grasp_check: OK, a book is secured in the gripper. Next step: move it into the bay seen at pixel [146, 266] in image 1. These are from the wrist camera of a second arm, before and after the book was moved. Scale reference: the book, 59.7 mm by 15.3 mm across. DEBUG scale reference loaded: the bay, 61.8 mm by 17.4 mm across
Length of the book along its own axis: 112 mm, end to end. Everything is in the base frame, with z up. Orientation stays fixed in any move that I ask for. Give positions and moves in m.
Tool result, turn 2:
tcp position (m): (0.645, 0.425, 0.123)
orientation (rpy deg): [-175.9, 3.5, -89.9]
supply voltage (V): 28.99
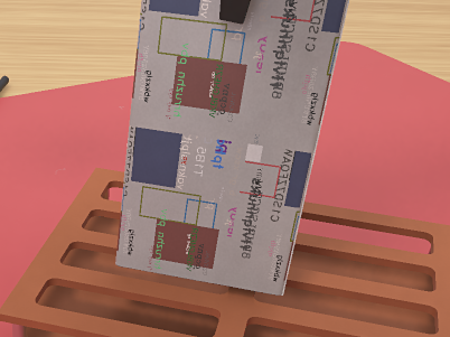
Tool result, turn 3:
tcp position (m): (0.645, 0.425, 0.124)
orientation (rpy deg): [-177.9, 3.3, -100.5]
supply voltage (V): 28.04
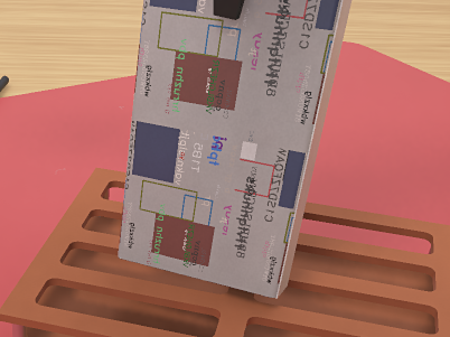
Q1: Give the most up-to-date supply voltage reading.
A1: 28.04 V

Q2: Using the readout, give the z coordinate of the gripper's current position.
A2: 0.124

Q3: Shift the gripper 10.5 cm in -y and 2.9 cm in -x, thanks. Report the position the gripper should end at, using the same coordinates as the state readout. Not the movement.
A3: (0.616, 0.320, 0.124)
